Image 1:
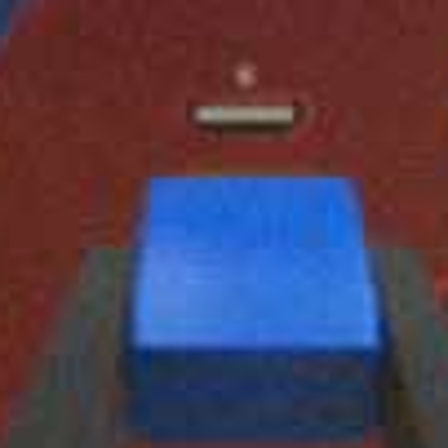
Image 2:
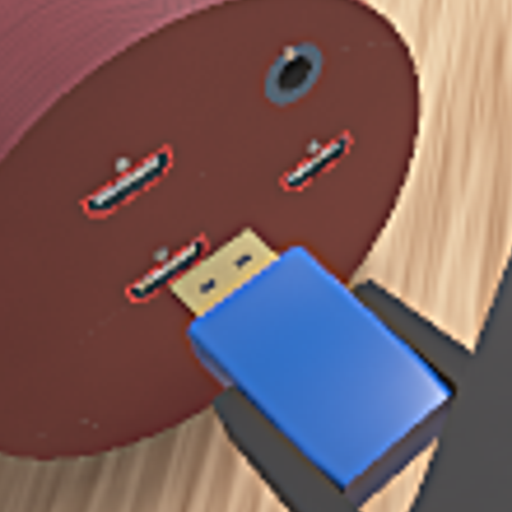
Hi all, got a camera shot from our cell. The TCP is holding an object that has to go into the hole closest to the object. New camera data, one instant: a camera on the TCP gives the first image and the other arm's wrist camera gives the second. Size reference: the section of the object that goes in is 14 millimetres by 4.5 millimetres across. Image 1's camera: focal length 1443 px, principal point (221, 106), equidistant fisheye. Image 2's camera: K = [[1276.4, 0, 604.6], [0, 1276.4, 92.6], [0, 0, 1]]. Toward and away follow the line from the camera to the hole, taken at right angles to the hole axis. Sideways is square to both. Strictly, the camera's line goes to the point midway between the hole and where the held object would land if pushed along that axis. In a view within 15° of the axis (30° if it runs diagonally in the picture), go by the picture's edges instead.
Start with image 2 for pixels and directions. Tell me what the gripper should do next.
It's lined up and straight, so slide it straight in.
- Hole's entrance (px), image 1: (244, 116)
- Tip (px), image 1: (247, 184)
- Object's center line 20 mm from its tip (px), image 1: (249, 266)
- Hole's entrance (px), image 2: (130, 184)
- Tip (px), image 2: (212, 264)
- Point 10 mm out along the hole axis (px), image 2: (167, 220)
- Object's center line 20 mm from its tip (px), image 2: (295, 346)
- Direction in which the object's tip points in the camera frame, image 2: [-0.73, -0.52, 0.45]
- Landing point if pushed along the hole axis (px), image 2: (130, 184)
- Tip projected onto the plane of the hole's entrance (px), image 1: (244, 116)
